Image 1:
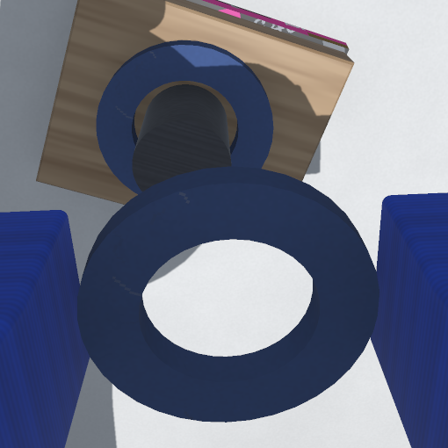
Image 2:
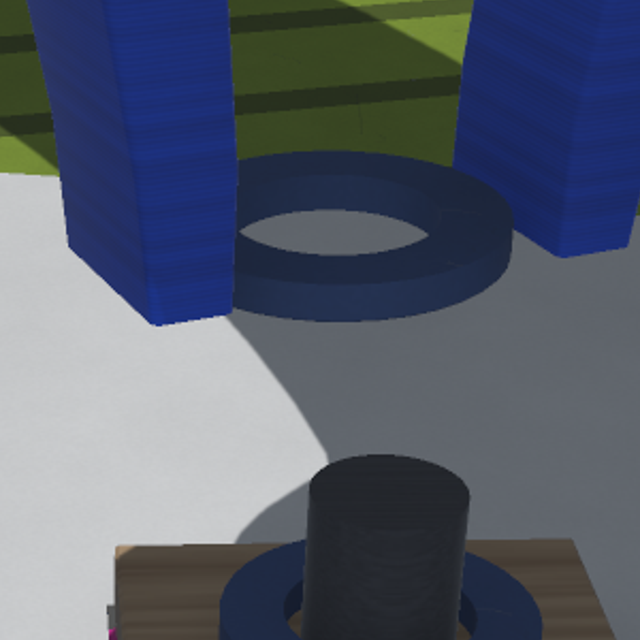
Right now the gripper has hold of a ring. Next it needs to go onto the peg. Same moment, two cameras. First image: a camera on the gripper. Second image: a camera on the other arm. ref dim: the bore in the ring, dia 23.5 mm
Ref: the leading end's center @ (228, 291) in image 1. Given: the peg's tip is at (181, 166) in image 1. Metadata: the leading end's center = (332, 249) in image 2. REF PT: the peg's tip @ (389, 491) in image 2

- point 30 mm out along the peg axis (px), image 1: (171, 270)
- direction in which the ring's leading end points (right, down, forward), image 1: [-0.05, -0.37, 0.93]
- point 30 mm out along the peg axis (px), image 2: (407, 255)
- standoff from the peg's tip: 30.5 mm
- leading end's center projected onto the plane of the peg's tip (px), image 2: (318, 489)
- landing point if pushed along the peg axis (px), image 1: (221, 181)
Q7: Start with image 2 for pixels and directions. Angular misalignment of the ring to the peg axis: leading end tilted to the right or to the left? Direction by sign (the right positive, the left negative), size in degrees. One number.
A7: +1
